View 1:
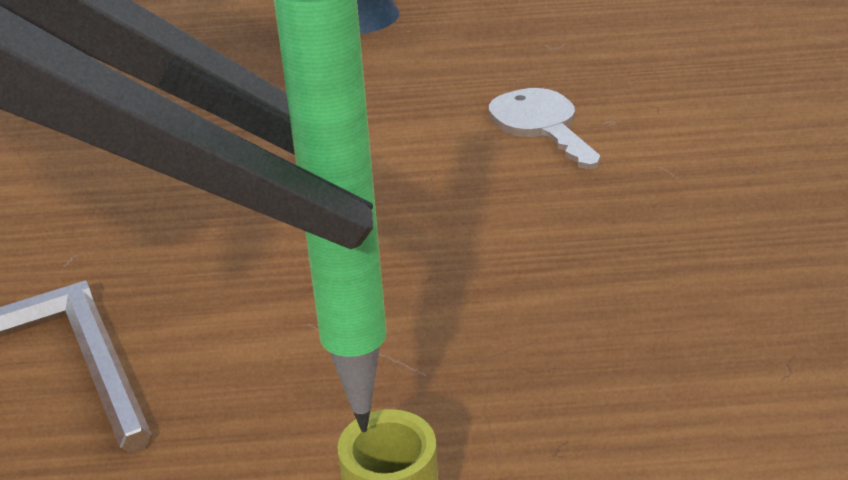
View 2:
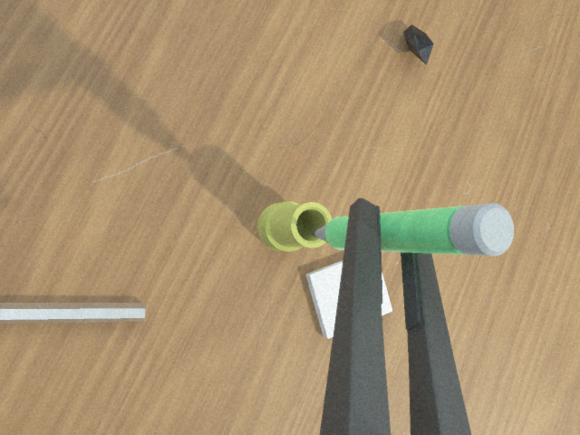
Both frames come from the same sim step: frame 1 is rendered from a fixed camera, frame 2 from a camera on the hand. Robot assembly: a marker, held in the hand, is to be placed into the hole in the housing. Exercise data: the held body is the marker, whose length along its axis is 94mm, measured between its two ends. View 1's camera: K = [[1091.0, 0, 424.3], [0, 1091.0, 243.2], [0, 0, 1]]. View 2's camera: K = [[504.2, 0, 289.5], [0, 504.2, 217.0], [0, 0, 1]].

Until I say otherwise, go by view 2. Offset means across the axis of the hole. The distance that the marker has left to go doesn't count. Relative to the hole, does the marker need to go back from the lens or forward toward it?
Back from the lens, 1.8 mm.
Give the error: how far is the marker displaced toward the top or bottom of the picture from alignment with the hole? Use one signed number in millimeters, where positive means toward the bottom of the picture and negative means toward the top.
+3.4 mm
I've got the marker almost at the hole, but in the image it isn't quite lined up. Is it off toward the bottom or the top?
bottom
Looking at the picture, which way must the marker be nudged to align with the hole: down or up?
Up
